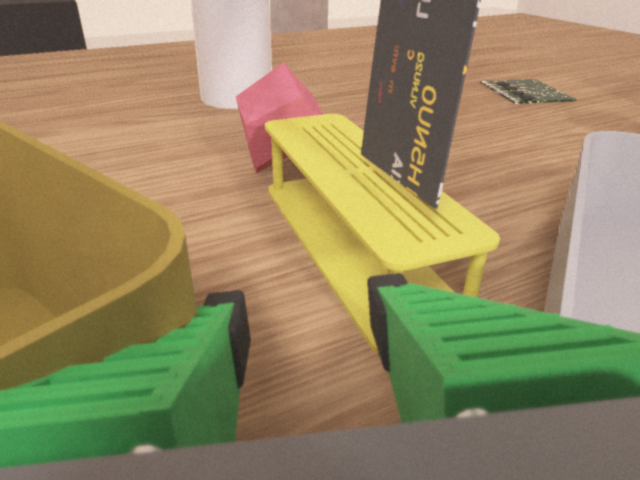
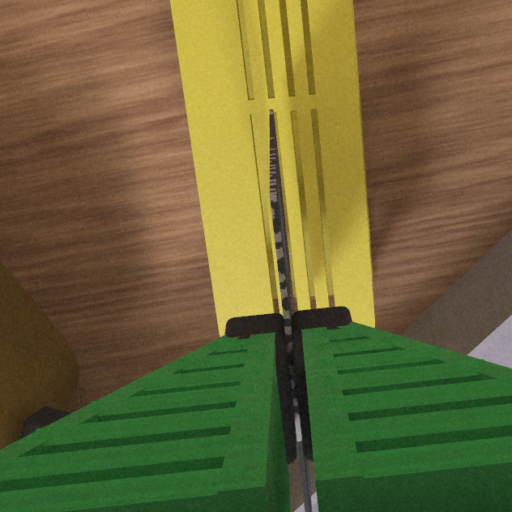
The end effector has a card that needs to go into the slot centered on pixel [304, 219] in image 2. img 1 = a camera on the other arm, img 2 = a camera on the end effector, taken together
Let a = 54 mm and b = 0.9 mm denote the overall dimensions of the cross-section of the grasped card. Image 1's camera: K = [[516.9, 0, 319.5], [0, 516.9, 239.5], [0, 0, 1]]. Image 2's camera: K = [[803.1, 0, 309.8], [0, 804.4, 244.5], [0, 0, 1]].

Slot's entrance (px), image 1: [406, 199]
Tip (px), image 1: [394, 178]
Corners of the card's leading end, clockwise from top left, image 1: [361, 156], [363, 155], [435, 207], [432, 207]
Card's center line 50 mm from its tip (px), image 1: [419, 24]
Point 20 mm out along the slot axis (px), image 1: [411, 146]
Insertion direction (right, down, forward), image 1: [-0.01, 0.85, 0.52]
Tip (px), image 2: [283, 221]
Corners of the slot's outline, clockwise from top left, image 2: [290, 113], [297, 113], [317, 315], [311, 315]
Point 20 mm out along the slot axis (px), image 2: [299, 247]
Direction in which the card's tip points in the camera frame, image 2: [-0.05, -0.29, 0.96]
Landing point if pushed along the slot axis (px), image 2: [286, 211]
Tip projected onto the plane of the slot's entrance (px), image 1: [392, 198]

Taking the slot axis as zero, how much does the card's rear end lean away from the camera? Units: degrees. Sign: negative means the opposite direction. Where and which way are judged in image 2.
-5

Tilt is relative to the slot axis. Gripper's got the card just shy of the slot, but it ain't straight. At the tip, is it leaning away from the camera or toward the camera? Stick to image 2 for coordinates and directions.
Away

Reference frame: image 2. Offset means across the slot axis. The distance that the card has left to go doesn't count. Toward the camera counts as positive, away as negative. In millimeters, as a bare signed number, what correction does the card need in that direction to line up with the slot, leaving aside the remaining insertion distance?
-1

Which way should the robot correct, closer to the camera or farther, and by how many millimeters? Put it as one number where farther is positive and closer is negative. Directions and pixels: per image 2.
+1 mm

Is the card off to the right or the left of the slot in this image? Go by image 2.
The left

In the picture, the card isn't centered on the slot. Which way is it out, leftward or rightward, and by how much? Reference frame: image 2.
Leftward, 5 mm

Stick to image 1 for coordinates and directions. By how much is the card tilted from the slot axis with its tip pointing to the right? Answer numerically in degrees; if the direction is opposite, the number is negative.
-4

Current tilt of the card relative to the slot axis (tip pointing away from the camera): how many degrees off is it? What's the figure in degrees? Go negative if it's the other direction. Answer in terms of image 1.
-6

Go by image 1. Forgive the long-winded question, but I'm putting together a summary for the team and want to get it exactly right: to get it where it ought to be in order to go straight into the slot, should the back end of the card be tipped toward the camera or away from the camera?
Toward
